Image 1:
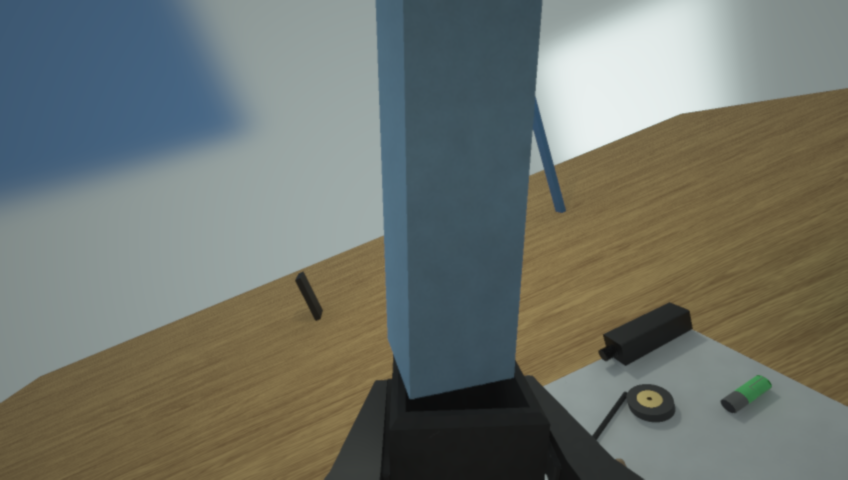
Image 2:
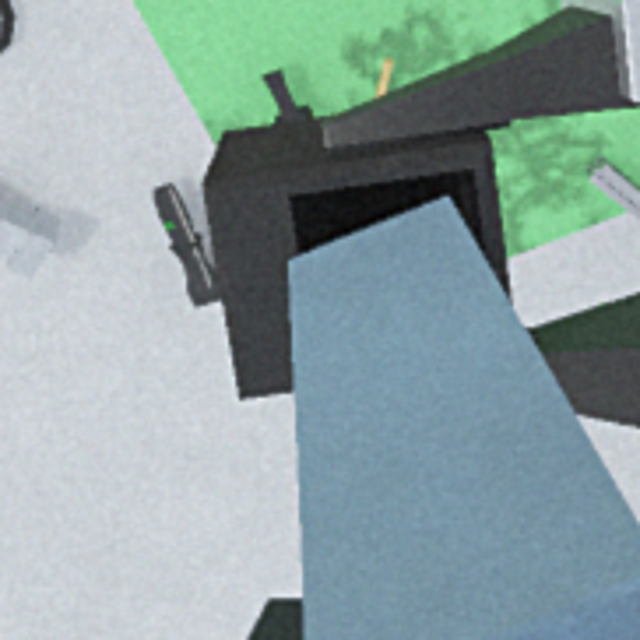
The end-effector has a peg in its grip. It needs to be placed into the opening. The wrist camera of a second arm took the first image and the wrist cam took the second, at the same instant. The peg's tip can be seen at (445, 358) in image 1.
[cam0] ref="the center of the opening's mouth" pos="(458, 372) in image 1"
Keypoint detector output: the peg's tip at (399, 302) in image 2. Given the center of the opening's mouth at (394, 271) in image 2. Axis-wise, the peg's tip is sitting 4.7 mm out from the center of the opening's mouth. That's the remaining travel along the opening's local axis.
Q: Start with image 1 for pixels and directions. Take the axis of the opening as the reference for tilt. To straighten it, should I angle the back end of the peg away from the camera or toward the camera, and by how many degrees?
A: Away from the camera, 2 degrees
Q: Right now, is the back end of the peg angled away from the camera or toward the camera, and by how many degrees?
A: Toward the camera, 2 degrees
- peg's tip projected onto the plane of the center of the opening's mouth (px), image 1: (444, 372)
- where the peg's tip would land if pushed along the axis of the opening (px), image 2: (397, 294)
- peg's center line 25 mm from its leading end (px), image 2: (415, 356)
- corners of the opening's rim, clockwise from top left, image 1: (404, 345), (497, 342), (530, 407), (405, 411)
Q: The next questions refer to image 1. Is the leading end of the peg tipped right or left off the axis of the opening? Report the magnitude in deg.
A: 0 deg
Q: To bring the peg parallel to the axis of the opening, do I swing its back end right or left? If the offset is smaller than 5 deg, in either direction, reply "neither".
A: neither
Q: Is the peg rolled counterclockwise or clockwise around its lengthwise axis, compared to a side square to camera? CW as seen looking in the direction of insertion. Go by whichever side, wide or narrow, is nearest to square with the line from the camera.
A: counterclockwise
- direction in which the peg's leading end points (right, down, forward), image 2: [-0.09, -0.19, 0.98]
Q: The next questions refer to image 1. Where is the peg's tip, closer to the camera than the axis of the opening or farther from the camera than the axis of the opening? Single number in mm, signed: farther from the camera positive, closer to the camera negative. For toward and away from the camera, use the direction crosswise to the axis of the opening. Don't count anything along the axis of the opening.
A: -0.5
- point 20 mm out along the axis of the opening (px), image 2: (401, 308)
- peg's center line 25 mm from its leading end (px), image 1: (446, 277)
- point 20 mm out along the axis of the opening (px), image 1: (460, 309)
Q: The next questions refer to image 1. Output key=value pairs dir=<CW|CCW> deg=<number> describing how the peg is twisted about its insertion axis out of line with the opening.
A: dir=CCW deg=13
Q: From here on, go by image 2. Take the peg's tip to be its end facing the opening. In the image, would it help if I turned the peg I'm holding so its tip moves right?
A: Yes
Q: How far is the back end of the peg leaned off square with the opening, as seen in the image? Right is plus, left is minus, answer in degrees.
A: 2°
